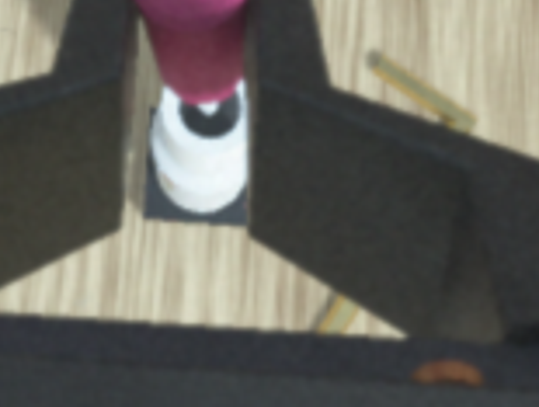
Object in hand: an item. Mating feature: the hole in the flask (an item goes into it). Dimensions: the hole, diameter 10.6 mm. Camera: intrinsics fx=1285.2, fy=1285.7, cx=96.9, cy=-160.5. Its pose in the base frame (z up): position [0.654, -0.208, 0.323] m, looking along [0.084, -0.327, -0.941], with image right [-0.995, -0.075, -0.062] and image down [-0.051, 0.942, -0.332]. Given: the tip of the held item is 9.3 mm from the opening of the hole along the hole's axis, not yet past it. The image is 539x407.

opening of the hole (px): (209, 106)
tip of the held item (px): (208, 107)
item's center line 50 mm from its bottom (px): (199, 41)
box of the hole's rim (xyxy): [177, 74, 242, 139]
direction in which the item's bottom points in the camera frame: [0.10, 0.35, 0.93]
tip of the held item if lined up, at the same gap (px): (211, 98)
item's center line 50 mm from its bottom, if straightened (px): (216, 50)
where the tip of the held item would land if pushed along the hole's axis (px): (207, 115)
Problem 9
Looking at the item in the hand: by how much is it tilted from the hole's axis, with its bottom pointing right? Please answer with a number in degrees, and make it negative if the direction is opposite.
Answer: +2.4
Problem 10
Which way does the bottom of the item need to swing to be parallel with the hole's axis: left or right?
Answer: left
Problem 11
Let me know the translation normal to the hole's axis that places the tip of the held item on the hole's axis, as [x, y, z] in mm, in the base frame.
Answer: [-0.3, -1.4, 0.0]
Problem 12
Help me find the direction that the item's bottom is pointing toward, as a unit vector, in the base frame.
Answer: [-0.04, 0.02, -1.00]
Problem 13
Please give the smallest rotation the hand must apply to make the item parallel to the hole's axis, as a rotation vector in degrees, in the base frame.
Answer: [-1, -2, 0]
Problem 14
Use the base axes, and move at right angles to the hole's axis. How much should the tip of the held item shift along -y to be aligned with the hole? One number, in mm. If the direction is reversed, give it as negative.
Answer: +1.4
